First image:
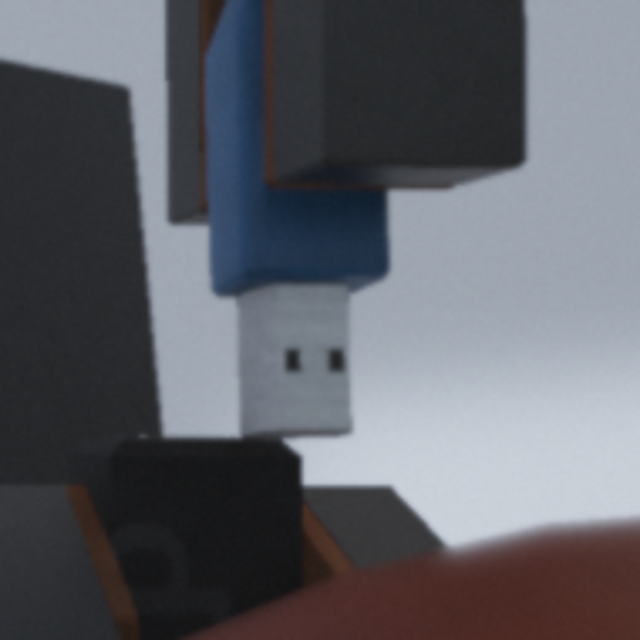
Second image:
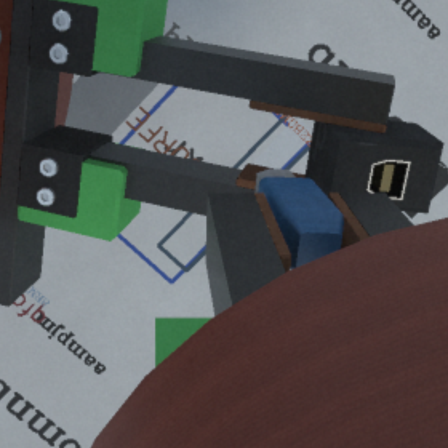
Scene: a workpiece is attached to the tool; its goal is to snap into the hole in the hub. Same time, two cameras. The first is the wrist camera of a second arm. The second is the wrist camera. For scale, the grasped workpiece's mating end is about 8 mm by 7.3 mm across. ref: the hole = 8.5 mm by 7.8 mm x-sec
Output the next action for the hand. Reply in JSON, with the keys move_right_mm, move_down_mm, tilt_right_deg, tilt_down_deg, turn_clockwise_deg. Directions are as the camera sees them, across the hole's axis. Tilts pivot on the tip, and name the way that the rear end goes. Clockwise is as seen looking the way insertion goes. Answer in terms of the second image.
{"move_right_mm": 26.8, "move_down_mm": -1.2, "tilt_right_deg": -4, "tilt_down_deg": 0, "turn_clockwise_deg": 2}
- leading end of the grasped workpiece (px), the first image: (301, 436)
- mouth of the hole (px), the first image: (180, 437)
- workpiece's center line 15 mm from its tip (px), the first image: (296, 251)
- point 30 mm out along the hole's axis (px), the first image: (179, 127)
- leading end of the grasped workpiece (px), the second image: (271, 185)
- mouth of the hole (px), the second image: (388, 179)
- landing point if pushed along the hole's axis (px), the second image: (270, 184)
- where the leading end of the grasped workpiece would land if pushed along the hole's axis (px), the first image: (301, 441)

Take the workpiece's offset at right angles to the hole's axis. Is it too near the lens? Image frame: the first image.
Yes

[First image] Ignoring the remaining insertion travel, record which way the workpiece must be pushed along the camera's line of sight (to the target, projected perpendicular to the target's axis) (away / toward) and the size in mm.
Away, 25 mm
